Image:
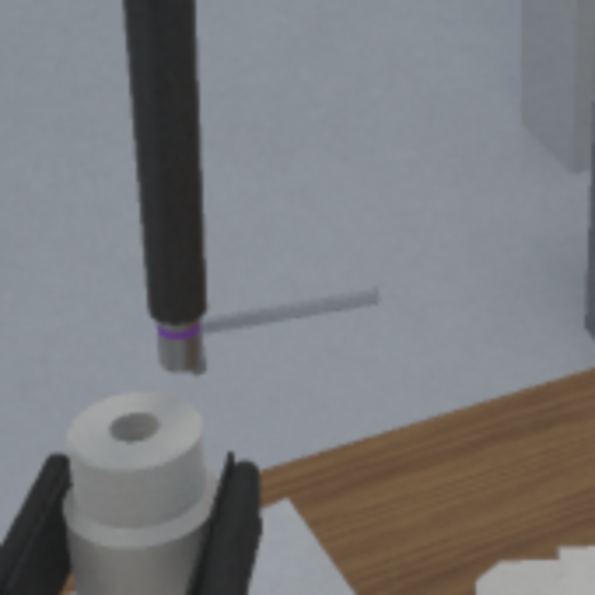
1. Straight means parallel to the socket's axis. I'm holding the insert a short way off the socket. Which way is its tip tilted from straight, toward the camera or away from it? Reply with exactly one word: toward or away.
away
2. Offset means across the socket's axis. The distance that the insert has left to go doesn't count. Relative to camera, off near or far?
Far
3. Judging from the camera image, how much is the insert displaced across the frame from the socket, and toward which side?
6 mm toward the right
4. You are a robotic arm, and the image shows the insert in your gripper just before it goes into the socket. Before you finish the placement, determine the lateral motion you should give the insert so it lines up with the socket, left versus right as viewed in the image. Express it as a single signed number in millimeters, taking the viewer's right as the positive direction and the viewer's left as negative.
-6 mm
